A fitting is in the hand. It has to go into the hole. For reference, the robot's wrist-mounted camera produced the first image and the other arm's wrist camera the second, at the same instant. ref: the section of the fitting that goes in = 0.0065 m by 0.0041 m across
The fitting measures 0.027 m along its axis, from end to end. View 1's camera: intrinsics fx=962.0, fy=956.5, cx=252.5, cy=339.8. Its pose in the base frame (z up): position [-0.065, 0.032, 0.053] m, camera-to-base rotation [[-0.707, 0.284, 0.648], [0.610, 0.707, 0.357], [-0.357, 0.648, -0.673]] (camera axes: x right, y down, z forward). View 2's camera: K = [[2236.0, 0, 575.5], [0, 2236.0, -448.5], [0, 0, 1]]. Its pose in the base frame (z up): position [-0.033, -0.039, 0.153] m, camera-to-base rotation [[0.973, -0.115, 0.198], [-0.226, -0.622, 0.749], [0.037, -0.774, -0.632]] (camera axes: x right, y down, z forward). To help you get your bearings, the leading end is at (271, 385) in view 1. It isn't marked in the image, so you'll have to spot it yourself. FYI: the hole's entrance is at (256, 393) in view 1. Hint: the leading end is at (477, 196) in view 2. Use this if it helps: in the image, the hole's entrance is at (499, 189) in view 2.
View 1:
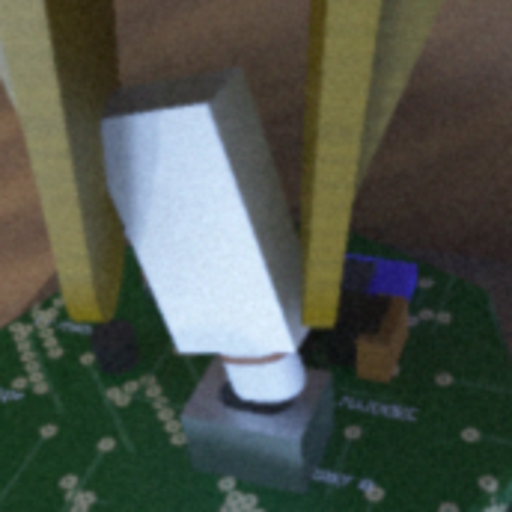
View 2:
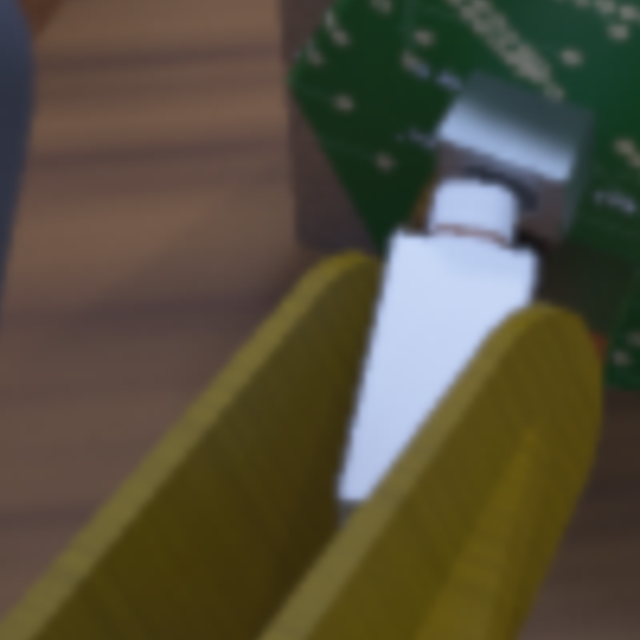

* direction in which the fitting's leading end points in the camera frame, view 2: [0.13, -0.66, 0.74]
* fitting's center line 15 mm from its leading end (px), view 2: (444, 371)
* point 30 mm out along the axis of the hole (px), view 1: (211, 74)
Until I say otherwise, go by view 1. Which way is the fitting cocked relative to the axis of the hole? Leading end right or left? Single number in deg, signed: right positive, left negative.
11
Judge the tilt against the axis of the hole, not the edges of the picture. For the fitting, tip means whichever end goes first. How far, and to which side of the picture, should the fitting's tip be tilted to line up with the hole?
11° to the left
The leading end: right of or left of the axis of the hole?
right
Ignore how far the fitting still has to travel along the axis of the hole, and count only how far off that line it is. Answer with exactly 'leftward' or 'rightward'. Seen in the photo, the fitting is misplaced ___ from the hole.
rightward
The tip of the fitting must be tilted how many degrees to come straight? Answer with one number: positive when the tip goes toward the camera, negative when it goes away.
-9°
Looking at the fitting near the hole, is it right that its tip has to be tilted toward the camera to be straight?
No
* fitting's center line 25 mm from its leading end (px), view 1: (169, 119)
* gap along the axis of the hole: 1 mm
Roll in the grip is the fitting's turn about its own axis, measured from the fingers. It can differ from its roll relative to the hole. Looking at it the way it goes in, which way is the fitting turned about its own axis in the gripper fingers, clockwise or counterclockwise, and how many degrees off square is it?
23° clockwise
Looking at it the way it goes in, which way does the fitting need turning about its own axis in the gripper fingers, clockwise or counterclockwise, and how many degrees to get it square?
23° counterclockwise
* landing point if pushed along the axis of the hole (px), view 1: (272, 395)
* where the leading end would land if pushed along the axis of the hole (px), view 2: (483, 184)
